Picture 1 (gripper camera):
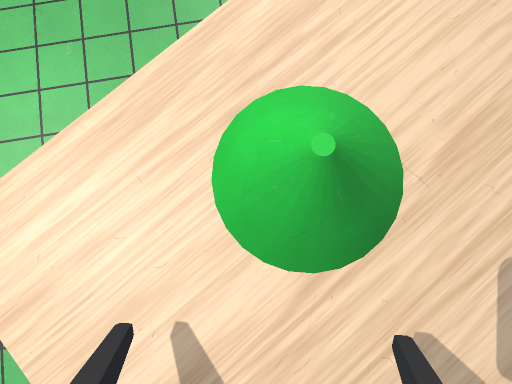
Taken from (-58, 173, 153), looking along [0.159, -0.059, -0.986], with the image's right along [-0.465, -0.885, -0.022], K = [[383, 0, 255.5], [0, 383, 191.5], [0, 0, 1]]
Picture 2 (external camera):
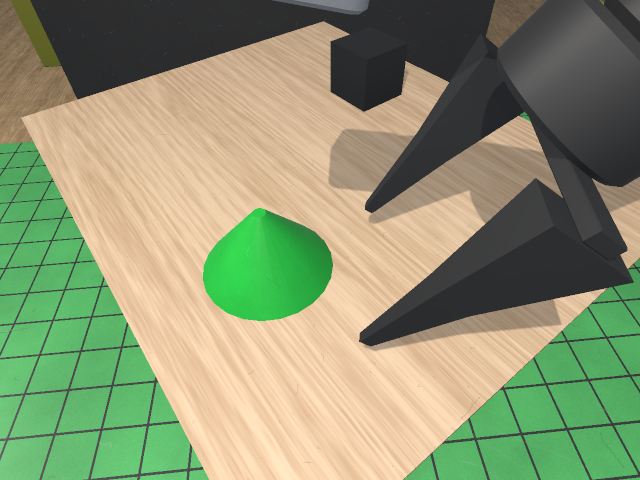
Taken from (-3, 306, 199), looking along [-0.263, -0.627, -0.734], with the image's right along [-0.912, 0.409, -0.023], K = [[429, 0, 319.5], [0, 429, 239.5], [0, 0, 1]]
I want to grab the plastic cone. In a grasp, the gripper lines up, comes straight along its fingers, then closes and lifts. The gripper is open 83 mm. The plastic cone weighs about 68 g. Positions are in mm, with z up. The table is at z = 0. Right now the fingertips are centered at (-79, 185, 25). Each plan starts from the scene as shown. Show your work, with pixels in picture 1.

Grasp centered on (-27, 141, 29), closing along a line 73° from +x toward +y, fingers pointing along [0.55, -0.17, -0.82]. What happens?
Open fingertips: (183, 151) and (425, 105)
Their height above the table: 29 mm
Way in: clear.
The fingers overlap it by 20 mm from their tips.
They meet a corner or a slope.
That's too steep for friction to hold.
Answer: It slips out of the fingers as they lift.

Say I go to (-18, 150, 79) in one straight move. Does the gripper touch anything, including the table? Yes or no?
Path of the gripper's tip: (261, 334) to (266, 33)
Height above the table: 25 mm to 79 mm
Nothing is in the way.
Answer: No
